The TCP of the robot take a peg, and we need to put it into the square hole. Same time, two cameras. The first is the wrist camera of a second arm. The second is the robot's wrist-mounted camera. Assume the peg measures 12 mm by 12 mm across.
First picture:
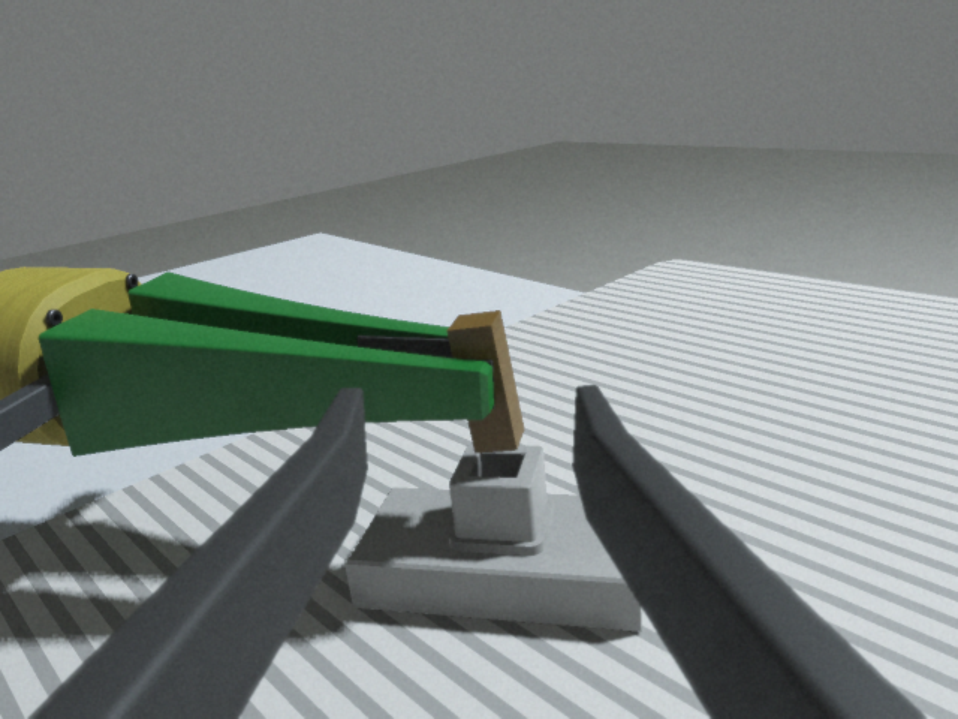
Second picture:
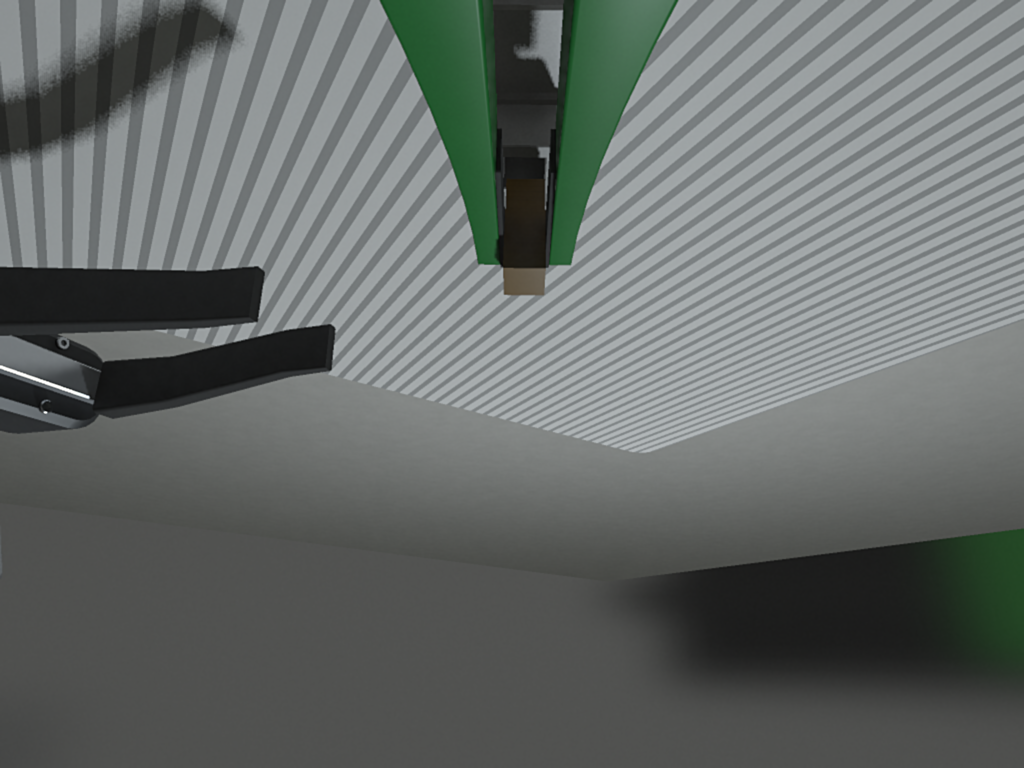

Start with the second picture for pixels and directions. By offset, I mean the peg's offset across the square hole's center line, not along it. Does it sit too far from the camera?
Yes.

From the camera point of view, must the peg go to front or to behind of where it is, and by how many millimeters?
To front, 1.4 mm

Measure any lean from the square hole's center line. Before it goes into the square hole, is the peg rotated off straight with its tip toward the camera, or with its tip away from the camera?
It's rotated with its tip away from the camera.
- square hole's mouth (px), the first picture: (497, 464)
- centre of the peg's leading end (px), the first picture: (500, 441)
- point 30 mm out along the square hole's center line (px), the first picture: (487, 366)
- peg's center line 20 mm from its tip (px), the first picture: (486, 375)
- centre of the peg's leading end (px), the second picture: (525, 193)
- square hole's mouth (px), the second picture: (524, 173)
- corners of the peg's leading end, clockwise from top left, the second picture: (506, 178), (545, 179), (543, 208), (506, 207)
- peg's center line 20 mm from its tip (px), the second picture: (524, 240)
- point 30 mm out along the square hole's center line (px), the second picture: (522, 250)
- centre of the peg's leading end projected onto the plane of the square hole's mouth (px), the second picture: (525, 176)
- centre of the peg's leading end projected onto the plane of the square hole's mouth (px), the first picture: (502, 463)

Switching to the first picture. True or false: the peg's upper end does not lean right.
true

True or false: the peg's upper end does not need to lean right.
false
